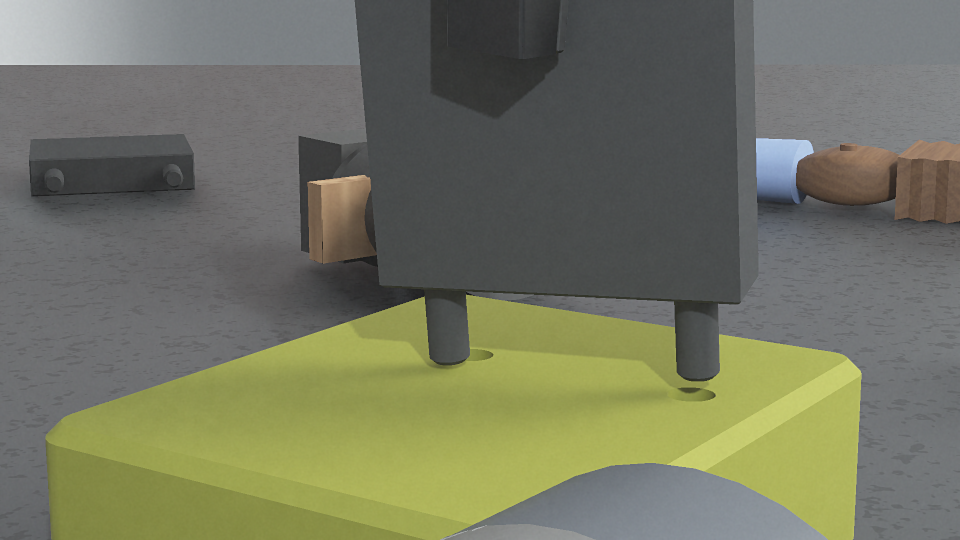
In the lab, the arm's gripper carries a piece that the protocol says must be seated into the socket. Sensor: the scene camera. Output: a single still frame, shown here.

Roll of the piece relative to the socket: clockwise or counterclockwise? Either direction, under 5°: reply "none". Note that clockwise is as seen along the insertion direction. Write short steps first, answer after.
Across its leading end, its midline runs from [431, 358] to [718, 377]
Matched to the socket, that would run from [448, 347] to [706, 390]
So it's rolled about 14° counterclockwise
Answer: Counterclockwise
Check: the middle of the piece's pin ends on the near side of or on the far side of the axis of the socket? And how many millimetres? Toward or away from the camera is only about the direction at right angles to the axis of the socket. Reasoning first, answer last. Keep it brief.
Leading end at [571, 367], socket at [576, 373]
Gap along the axis ≈ 1.5 mm
Pushed straight in, it lands at [570, 379]
Its miss has a component of 6.0 px to the near side
Scale that way ≈ 2.31 px/mm
Offset = 6.0 / 2.31 = 2.6 mm
Answer: Near side, 2.6 mm
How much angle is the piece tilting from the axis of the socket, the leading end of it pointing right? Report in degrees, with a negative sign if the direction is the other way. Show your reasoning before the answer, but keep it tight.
Leading end at [571, 367]
30 mm back along its center line: [557, 122]
If it were straight, that would be at [573, 118]
The difference has a component of 15.5 px left
At about 8.67 px/mm, that's 15.5 / 8.67 = 1.8 mm
Its tail end leans asin(1.8 / 30) = 3° that way, so its leading end points right
Answer: 3
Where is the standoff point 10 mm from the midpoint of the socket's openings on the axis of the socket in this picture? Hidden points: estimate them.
[577, 293]
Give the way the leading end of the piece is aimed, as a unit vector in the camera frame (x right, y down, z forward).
[0.07, 0.95, 0.29]
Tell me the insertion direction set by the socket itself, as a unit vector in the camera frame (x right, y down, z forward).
[0.00, 0.98, 0.22]
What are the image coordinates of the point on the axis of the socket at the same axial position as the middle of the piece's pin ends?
[576, 361]
